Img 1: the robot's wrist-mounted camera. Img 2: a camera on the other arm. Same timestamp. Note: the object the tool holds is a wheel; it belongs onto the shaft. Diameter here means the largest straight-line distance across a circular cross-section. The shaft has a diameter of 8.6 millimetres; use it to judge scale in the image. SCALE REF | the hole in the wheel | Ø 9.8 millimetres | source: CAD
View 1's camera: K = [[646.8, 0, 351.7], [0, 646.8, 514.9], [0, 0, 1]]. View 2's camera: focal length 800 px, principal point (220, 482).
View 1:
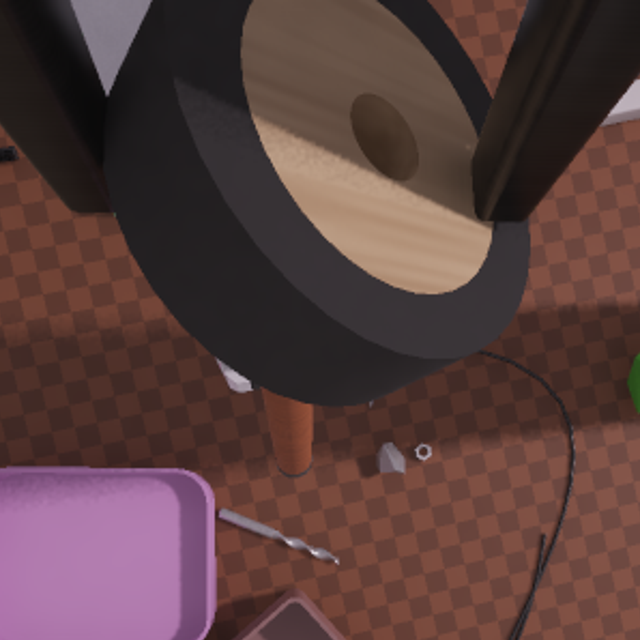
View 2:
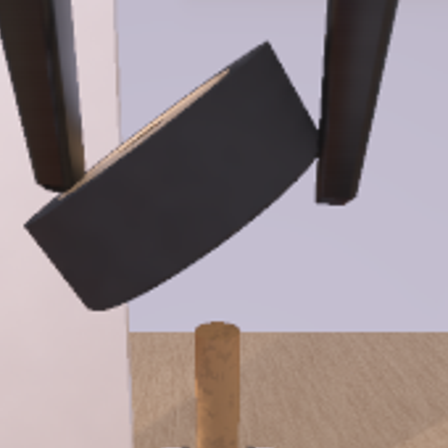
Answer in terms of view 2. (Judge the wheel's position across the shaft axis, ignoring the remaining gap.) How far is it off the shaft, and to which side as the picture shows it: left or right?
2.7 mm to the left

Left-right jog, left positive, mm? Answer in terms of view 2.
-2.7 mm

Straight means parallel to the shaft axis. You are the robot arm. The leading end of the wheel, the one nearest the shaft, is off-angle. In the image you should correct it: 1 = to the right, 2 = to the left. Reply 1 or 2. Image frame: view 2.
2

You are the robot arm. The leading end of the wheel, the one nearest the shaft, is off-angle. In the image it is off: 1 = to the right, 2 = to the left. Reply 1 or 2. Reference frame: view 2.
1

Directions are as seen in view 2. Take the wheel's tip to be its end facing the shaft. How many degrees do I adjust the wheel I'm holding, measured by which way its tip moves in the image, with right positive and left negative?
-34°

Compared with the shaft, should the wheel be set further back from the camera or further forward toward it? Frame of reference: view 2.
Further forward

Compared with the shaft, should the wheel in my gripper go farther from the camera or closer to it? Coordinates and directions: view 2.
It should go closer to the camera.

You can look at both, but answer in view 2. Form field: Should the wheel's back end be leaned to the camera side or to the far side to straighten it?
The back end should be leaned 5° to the camera side.

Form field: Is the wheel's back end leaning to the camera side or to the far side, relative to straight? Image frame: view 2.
The back end leans 5° to the far side.

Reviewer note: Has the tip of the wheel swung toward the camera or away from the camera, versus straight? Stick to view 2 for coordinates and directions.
The tip has swung 5° toward the camera.
